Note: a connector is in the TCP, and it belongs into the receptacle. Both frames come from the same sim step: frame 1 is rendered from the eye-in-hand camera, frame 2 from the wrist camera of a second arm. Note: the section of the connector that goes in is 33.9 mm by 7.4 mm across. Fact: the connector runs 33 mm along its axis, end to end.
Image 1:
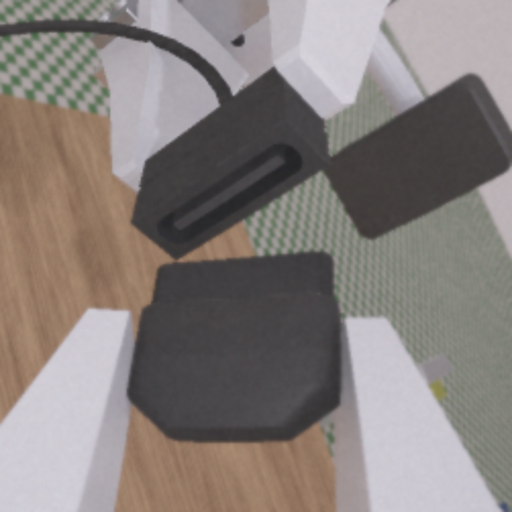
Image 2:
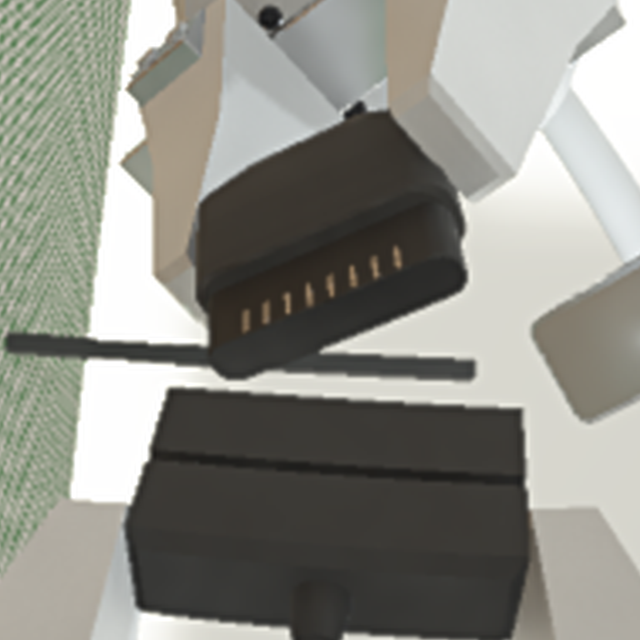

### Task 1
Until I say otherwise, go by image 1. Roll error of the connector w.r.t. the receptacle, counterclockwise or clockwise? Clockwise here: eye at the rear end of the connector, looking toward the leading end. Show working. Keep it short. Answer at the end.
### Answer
Across its leading end, its midline runs from x=159, y=273 to x=333, y=259
Matched to the receptacle, that would run from x=180, y=293 to x=317, y=236
So it's rolled about 27° clockwise
=> Clockwise
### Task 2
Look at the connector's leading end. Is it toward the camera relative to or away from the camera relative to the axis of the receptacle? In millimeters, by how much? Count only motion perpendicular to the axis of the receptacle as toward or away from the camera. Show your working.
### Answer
Image 1: leading end at x=244, y=267, receptacle at x=226, y=197
Image 2: leading end at x=335, y=322, receptacle at x=342, y=440
Let g be the gap along the axis, d the offset away from image 1's camera, and s the offset to the right in image 1
s ≈ 4.1 mm
In image 1 it looks 13.1 mm out along the axis: 0.63 g + 0.77 d - 0.02 s = 13.1
In image 2 it looks -2.6 mm across the axis (right is positive): -0.73 d + 0.69 s = -2.6
Solving: g = 11.8 mm, d = 7.4 mm
=> Away, 7.4 mm
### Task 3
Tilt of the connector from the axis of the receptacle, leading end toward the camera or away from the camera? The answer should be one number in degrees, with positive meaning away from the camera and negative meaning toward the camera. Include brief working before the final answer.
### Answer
If it were straight, the connector would be seen about 45° from end-on
It's seen about 57° from end-on
Its rear end leans 57 - 45 = 12° away from the camera, so its leading end points toward the camera
=> -12
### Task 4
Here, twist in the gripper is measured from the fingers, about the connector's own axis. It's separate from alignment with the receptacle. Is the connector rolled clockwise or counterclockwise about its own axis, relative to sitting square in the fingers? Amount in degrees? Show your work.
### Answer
Across its leading end, its midline runs from x=159, y=273 to x=333, y=259
Square in the fingers, that would run from x=154, y=261 to x=333, y=272
So it's rolled about 15° counterclockwise
=> Counterclockwise, 15°
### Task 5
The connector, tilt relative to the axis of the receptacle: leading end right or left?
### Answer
Right
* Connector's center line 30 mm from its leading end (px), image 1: x=229, y=416
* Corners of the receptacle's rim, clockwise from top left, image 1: x=149, y=226, x=283, y=137, x=309, y=164, x=176, y=248
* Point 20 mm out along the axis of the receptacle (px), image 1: x=221, y=270
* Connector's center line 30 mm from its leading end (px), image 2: x=318, y=171
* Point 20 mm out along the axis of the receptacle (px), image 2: x=355, y=335
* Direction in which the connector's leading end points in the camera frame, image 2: [0.00, 0.62, -0.78]
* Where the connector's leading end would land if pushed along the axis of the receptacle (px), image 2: x=326, y=385
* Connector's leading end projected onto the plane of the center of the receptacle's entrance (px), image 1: x=245, y=226
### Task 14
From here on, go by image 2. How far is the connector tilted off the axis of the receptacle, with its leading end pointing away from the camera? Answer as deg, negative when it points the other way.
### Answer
7
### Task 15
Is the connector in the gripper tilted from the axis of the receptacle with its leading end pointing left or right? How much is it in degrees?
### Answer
Right, 10°
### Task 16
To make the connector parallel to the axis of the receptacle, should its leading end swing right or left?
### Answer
Left
